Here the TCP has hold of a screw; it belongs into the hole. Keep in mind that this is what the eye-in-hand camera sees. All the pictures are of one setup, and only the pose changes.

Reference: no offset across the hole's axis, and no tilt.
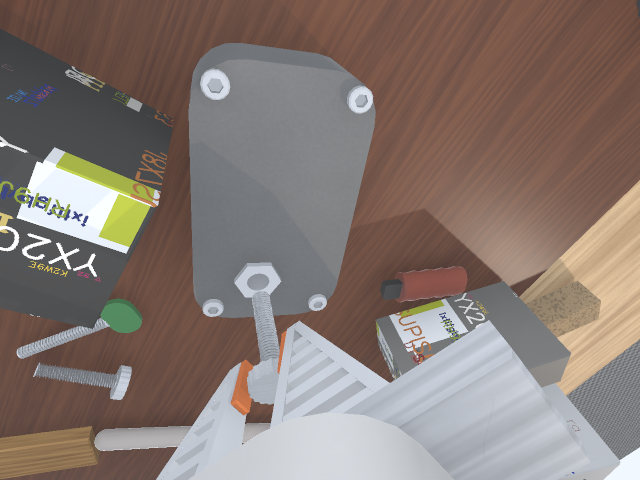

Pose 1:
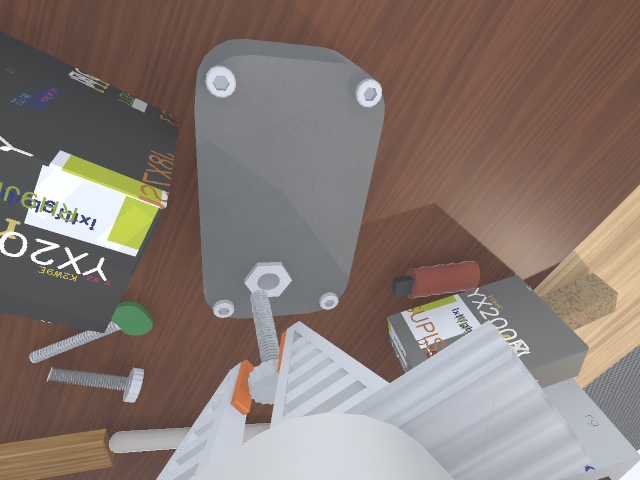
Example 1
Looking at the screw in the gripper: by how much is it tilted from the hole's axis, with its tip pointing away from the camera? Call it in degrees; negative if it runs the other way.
-2
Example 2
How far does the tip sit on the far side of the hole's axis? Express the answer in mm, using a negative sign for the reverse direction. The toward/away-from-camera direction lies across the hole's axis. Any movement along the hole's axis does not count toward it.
0
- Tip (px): [259, 295]
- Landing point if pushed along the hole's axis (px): [257, 285]
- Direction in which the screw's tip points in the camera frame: [-0.26, -0.59, 0.77]

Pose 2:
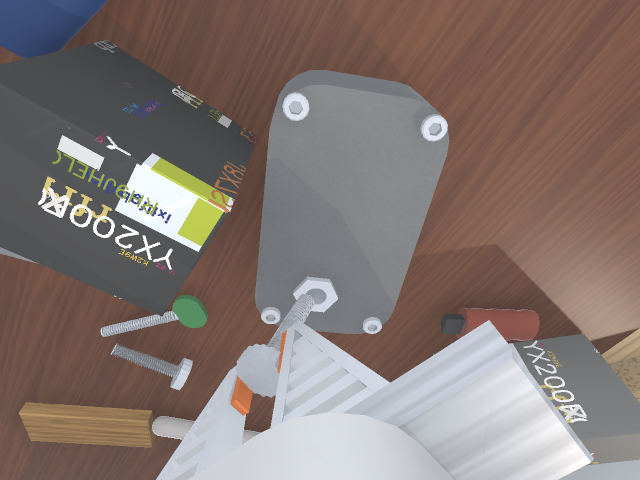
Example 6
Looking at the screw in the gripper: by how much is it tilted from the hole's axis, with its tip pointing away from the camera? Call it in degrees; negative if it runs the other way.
6
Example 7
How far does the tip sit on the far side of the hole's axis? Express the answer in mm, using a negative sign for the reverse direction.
-4
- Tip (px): [306, 300]
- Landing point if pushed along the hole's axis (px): [306, 286]
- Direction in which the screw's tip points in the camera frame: [0.32, -0.43, 0.85]

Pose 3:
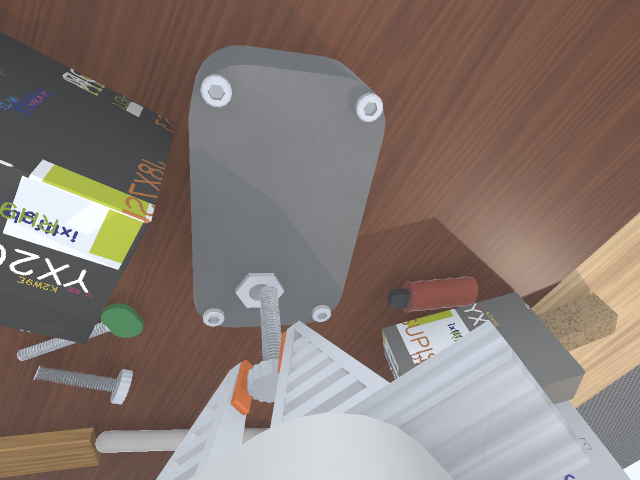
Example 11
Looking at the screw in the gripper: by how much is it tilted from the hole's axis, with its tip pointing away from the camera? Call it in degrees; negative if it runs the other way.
-2
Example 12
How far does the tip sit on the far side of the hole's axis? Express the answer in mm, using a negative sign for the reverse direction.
-2
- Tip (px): [268, 291]
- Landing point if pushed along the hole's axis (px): [268, 287]
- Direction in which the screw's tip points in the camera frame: [-0.15, -0.62, 0.77]

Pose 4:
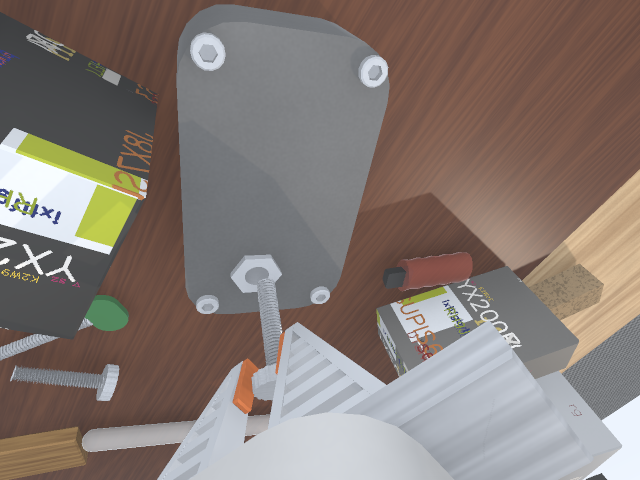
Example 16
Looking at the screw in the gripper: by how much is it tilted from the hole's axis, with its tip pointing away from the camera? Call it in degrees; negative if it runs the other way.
-9
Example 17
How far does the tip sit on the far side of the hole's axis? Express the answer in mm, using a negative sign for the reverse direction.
3
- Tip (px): [265, 283]
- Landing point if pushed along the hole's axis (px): [265, 282]
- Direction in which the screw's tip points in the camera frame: [-0.20, -0.74, 0.65]

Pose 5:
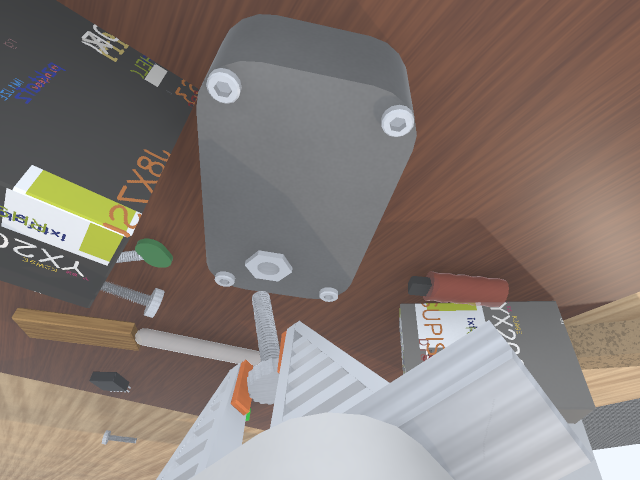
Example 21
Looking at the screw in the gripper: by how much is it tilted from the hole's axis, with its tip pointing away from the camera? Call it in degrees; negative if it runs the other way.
18
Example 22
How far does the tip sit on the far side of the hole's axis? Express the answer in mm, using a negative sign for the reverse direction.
2
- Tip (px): [260, 296]
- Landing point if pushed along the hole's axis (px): [265, 272]
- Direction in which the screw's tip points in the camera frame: [-0.23, -0.57, 0.79]

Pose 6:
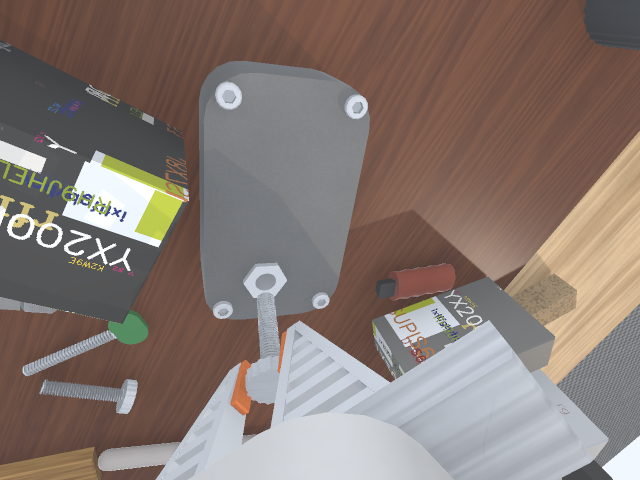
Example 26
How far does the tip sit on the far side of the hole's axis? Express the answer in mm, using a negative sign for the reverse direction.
-3
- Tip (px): [265, 298]
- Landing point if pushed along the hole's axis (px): [258, 276]
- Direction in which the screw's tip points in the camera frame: [-0.18, -0.54, 0.83]

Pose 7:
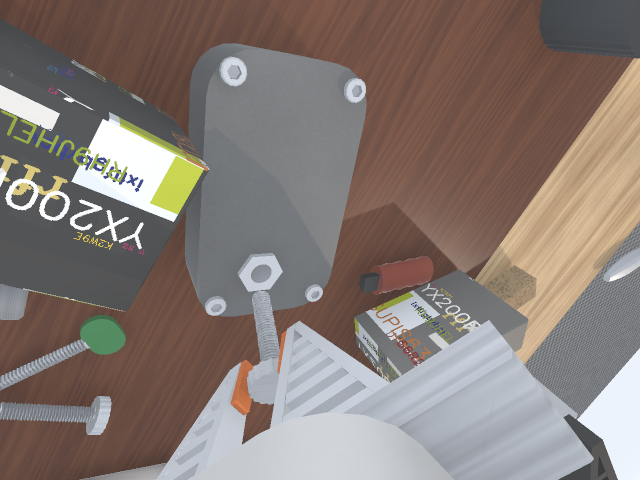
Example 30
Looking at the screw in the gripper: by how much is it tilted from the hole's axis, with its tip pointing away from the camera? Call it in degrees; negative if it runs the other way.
-1
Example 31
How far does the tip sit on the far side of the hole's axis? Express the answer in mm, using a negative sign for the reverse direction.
1
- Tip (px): [260, 296]
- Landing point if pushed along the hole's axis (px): [251, 281]
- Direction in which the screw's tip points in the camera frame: [-0.23, -0.57, 0.79]
